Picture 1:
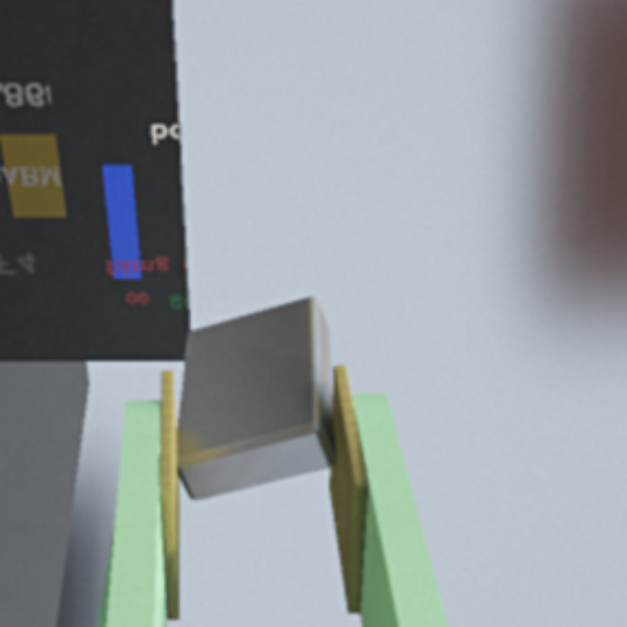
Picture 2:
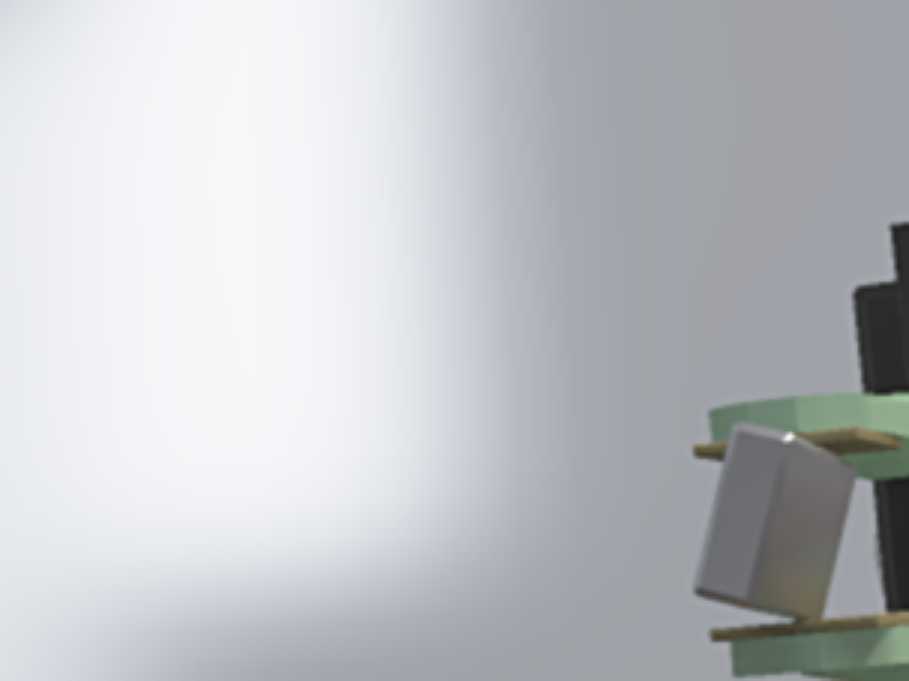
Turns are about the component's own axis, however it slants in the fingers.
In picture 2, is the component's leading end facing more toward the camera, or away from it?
Toward
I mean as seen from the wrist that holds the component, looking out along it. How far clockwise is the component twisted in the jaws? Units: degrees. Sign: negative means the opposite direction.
-19
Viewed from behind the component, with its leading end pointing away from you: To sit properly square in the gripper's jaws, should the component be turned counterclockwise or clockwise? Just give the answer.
Clockwise
